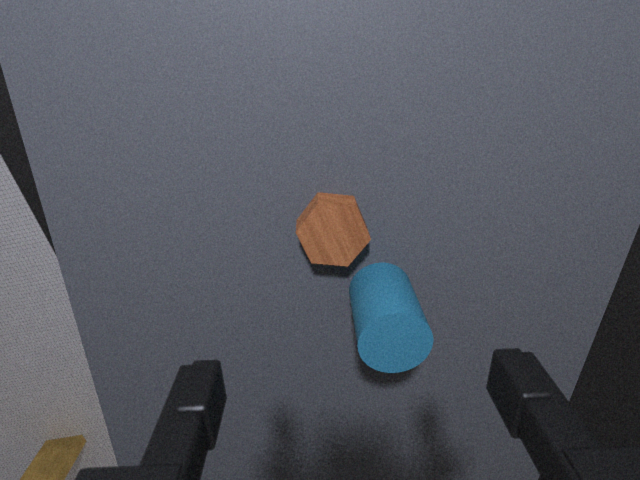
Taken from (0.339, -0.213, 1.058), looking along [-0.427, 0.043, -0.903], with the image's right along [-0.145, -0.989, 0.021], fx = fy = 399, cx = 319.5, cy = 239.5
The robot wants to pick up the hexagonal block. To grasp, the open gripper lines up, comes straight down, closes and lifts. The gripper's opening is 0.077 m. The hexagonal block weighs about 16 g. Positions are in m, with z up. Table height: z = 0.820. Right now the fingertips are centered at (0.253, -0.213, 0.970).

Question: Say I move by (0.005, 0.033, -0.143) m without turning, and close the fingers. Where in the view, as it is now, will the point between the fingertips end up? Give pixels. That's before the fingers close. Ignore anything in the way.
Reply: (277, 204)

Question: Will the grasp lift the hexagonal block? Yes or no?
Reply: No
